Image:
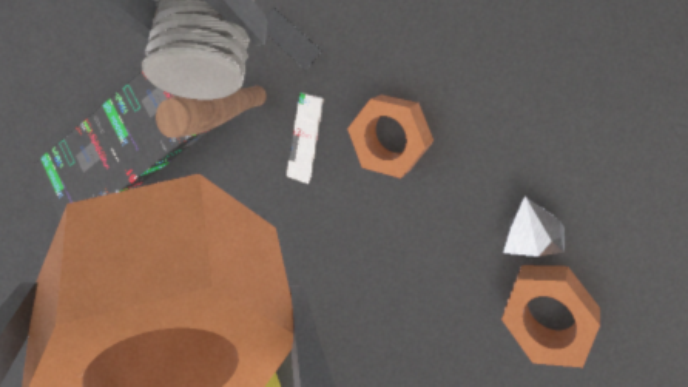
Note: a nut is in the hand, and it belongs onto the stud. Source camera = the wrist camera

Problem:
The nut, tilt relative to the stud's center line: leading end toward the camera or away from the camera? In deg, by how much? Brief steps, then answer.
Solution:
If it were straight, the nut would be seen about 78° from end-on
It's seen about 56° from end-on
Its rear end leans 78 - 56 = 22° toward the camera, so its leading end points away from the camera
So: 22° away

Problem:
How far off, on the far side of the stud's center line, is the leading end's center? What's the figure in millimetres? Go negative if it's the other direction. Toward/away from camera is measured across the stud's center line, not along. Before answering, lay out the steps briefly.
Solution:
Leading end at (157, 254), stud at (192, 78)
Gap along the axis ≈ 38.5 mm
Pushed straight on, it lands at (191, 66)
Its miss has a component of 11.1 px toward the camera
Scale that way ≈ 2.03 px/mm
Offset = 11.1 / 2.03 = 5.5 mm
So: -5.5

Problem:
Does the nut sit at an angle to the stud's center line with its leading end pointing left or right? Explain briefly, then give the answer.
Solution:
Leading end at (157, 254)
20 mm back along its center line: (162, 370)
If it were straight, that would be at (133, 385)
The difference has a component of 25.2 px right
At about 6.24 px/mm, that's 25.2 / 6.24 = 4.0 mm
Its rear end leans asin(4.0 / 20) = 12° that way, so its leading end points left
So: Left
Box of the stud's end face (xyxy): [145, 54, 239, 99]
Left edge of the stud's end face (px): (144, 70)
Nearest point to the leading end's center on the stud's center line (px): (159, 261)
